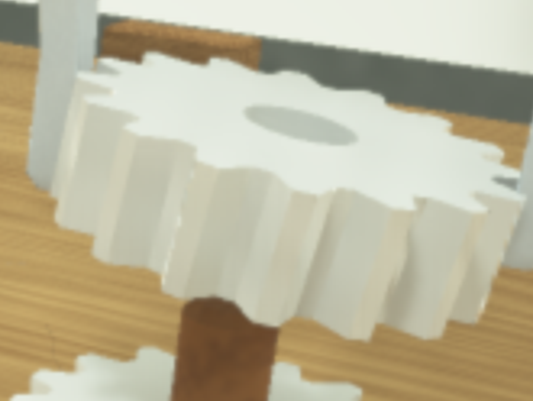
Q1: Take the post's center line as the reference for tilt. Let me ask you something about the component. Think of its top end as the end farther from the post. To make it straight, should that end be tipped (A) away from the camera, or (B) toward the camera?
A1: A

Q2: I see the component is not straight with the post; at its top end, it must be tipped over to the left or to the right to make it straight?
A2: It must be tipped to the left.

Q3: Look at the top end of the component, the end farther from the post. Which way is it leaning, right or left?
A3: Right

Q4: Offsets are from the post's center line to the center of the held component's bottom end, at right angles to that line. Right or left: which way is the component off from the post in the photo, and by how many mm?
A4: Right, 2.9 mm

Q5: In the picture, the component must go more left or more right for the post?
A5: More left

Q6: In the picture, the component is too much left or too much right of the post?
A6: Too much right
